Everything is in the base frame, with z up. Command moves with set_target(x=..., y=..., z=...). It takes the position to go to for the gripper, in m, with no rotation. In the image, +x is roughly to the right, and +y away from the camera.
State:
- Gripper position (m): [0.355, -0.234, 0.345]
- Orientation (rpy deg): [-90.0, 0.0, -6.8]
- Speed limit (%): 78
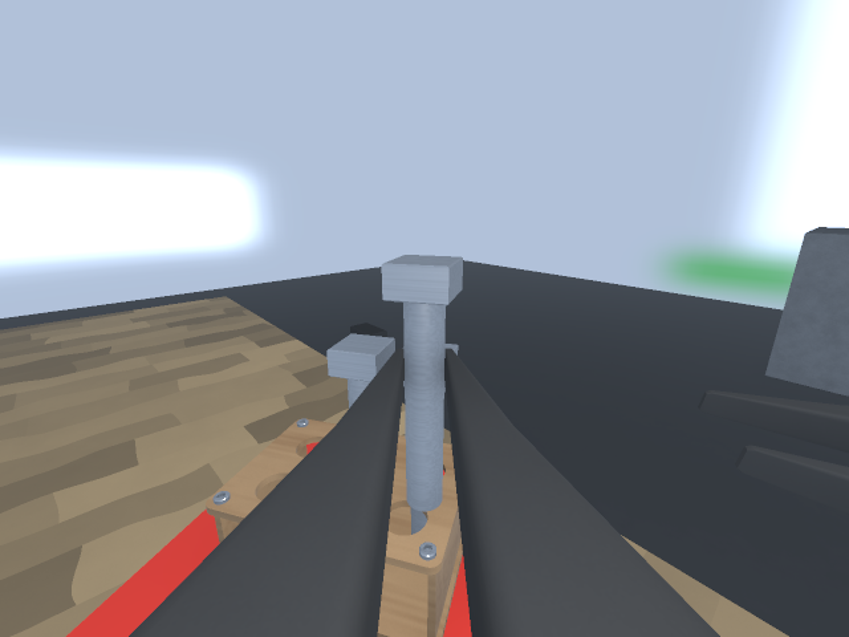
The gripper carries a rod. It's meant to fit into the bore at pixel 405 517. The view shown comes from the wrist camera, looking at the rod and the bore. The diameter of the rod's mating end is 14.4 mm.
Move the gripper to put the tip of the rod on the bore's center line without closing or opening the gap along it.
set_target(x=0.347, y=-0.241, z=0.345)
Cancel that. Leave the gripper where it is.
set_target(x=0.355, y=-0.234, z=0.345)
